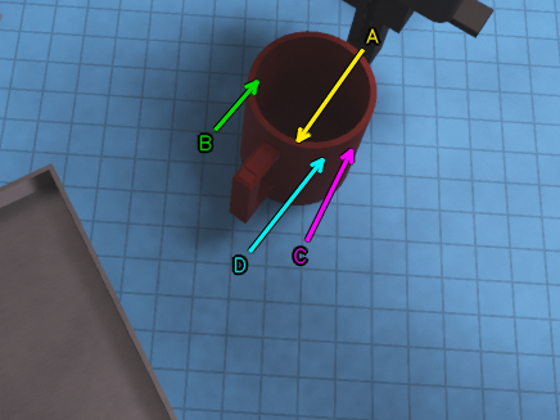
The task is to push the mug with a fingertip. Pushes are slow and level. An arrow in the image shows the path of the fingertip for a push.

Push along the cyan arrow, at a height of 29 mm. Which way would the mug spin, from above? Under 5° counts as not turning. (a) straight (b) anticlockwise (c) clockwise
b
